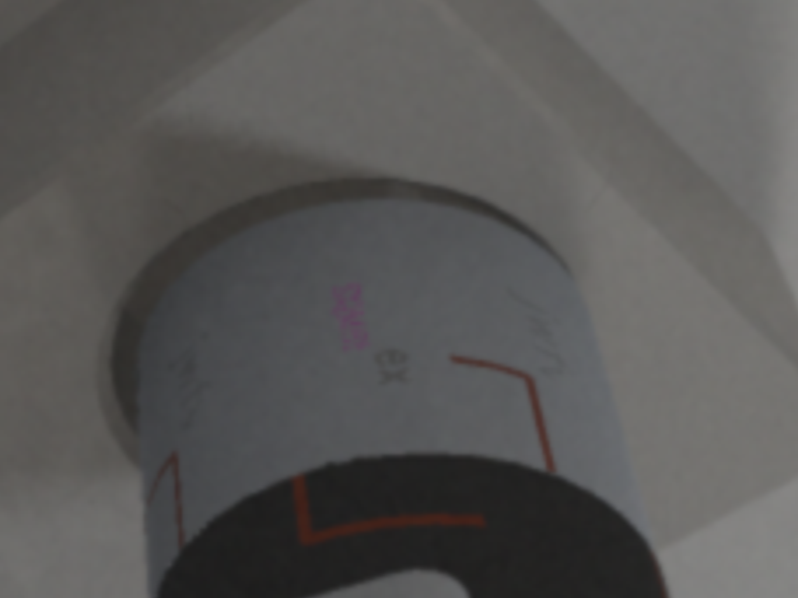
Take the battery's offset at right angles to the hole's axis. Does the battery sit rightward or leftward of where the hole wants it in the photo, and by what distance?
Rightward, 1.6 mm

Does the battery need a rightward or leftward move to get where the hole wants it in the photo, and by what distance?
Leftward, 1.6 mm

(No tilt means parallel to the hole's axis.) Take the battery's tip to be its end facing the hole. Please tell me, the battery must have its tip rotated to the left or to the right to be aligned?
To the left.

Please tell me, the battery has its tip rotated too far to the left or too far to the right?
Too far to the right.

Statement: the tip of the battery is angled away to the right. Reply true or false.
true
